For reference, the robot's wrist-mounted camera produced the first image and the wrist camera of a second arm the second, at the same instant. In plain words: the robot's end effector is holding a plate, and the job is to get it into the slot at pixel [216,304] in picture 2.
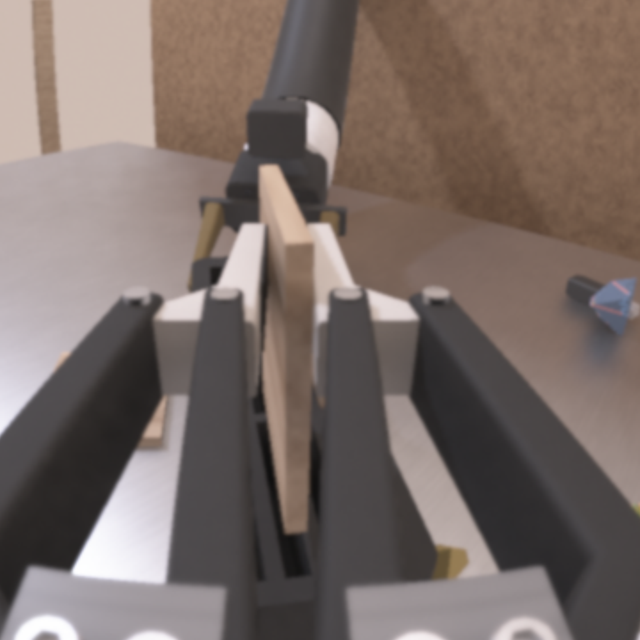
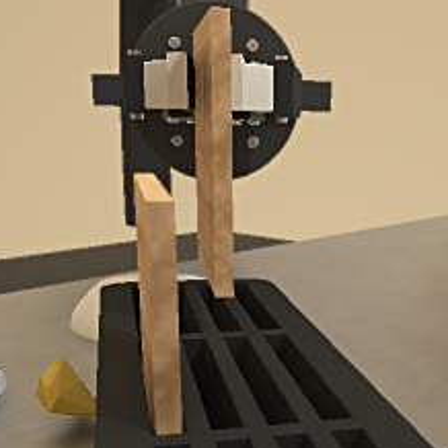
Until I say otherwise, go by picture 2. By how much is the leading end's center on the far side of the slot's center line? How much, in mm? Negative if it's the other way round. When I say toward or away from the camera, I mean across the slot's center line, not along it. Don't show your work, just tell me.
-5.1

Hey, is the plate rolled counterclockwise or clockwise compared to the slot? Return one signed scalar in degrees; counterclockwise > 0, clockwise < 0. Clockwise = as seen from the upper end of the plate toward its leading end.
-2

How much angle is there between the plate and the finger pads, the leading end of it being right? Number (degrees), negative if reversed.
0

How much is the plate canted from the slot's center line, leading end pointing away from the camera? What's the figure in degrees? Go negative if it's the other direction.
0

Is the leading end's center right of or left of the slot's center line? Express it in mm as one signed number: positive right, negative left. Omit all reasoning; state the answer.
-0.6

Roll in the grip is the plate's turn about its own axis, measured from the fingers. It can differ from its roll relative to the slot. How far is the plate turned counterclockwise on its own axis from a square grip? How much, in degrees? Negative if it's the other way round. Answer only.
7
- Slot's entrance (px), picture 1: (280, 488)
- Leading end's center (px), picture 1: (281, 449)
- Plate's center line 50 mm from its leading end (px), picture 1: (280, 294)
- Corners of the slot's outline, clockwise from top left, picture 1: (256, 422), (276, 420), (312, 574), (285, 578)
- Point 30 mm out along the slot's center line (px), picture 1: (279, 409)
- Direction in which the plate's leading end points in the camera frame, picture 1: [0.00, 0.94, 0.35]
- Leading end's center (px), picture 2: (213, 274)
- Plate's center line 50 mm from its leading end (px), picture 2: (210, 112)
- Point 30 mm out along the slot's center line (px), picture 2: (214, 213)
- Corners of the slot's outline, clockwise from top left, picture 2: (195, 284), (213, 283), (243, 330), (220, 331)
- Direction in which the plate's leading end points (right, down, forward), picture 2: [-0.02, 0.96, 0.29]
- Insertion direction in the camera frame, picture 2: [-0.02, 0.96, 0.29]
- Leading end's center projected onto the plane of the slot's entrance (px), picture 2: (214, 308)
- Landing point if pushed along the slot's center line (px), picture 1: (281, 476)
